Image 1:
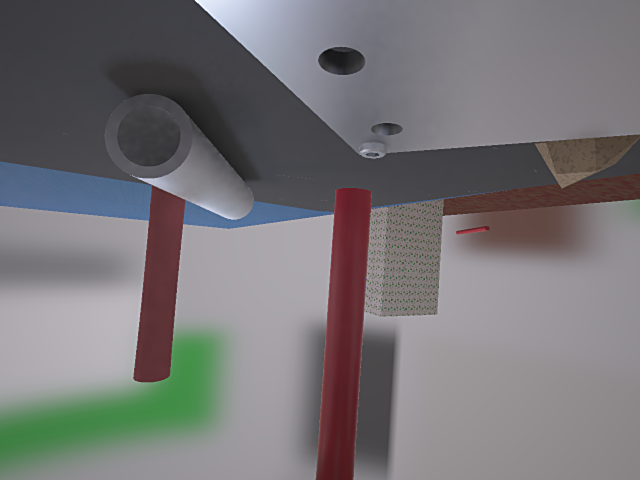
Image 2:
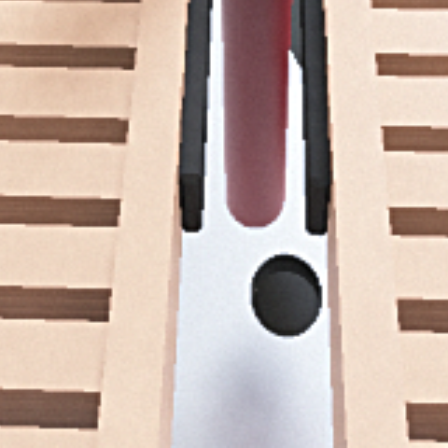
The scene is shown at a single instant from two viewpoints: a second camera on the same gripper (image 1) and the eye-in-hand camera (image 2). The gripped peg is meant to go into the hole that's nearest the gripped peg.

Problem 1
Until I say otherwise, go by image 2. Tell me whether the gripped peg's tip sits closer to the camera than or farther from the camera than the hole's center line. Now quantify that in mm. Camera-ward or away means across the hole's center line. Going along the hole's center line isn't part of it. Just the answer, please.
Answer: 0 mm

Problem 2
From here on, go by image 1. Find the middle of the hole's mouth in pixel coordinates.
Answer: (341,61)

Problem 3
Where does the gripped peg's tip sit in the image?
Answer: (353,191)

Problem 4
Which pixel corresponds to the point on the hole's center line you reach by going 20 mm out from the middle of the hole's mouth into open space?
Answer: (332,197)

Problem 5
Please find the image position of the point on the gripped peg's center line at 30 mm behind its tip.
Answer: (339,404)

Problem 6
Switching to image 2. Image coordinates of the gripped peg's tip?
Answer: (255,195)

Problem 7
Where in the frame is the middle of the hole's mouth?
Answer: (286,294)

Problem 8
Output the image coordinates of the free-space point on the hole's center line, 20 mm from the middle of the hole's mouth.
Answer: (290,189)

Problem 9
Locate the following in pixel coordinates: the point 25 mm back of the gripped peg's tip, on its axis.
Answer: (256,28)

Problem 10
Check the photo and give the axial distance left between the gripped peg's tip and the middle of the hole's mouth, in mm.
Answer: 19 mm

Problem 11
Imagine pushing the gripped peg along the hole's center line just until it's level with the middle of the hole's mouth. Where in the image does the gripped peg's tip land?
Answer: (254,294)

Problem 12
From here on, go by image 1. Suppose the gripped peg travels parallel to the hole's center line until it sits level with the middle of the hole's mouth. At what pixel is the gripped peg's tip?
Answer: (362,63)

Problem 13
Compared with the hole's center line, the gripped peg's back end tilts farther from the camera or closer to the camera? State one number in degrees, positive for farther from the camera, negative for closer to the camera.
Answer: 0
